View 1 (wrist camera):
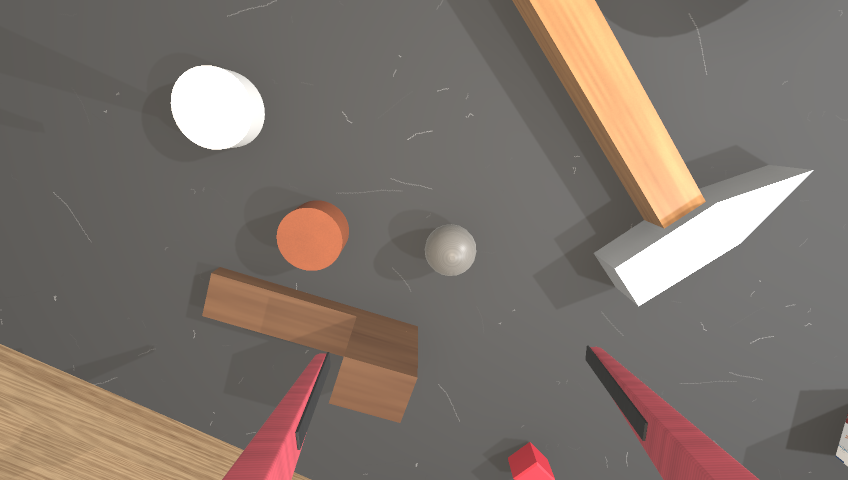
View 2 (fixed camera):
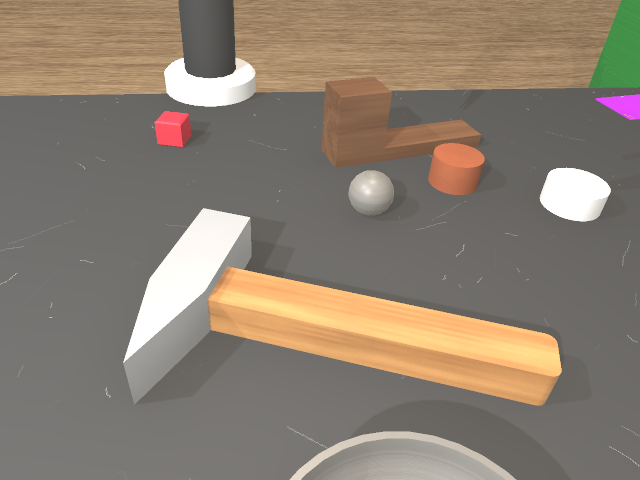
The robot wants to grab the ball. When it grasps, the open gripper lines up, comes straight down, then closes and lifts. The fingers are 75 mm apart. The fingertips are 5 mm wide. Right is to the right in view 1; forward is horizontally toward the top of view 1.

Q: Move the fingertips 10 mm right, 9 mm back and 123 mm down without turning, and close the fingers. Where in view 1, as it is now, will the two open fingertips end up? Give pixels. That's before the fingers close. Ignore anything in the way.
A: [391, 257] and [518, 254]

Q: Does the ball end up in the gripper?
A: No.
